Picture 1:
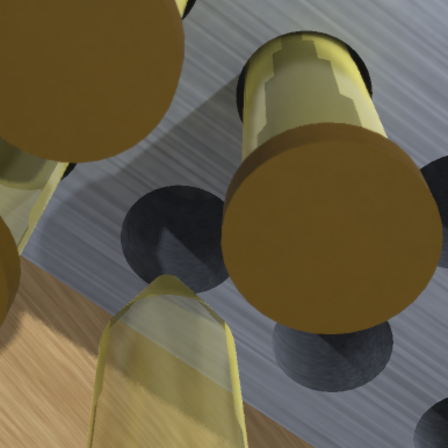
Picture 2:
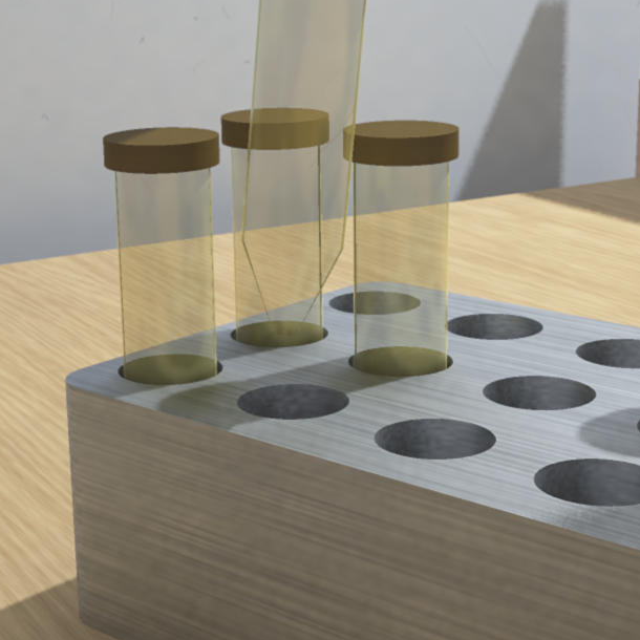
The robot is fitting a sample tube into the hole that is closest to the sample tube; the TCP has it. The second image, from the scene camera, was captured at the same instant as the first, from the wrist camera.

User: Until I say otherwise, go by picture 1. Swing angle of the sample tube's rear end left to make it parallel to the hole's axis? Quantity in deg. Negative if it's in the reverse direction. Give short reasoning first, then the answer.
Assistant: Leading end at [167, 287]
30 mm back along its center line: [167, 382]
If it were straight, that would be at [149, 382]
The difference has a component of 17.2 px right
At about 5.92 px/mm, that's 17.2 / 5.92 = 2.9 mm
Its rear end leans asin(2.9 / 30) = 6° that way, so its leading end points left
So: 6
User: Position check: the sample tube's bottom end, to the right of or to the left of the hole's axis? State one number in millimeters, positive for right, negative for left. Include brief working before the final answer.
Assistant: Leading end at [167, 287], hole at [181, 241]
Gap along the axis ≈ 17.9 mm
Pushed straight in, it lands at [174, 244]
Its miss has a component of 6.1 px left
Scale that way ≈ 4.47 px/mm
Offset = 6.1 / 4.47 = 1.4 mm
So: -1.4
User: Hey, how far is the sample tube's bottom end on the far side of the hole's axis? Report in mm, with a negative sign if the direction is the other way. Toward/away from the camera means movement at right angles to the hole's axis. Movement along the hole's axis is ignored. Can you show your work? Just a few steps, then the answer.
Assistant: Picture 1: leading end at [167, 287], hole at [181, 241]
Picture 2: leading end at [285, 331], hole at [293, 401]
Let g be the gap along the axis, d the offset away from picture 1's camera, and s the offset to the right in picture 1
s ≈ -1.4 mm
In picture 1 it looks 9.6 mm out along the axis: 0.49 g + 0.87 d + 0.01 s = 9.6
In picture 2 it looks 16.8 mm out along the axis: 0.95 g - 0.3 d - 0.08 s = 16.8
Solving: g = 17.9 mm, d = 1.0 mm
So: 1.0
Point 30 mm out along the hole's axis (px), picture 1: [168, 318]
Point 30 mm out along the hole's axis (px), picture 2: [290, 282]
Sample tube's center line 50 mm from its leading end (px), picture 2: [302, 126]
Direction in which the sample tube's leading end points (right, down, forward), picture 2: [-0.07, 0.96, 0.28]
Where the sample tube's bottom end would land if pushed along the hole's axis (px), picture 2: [286, 402]
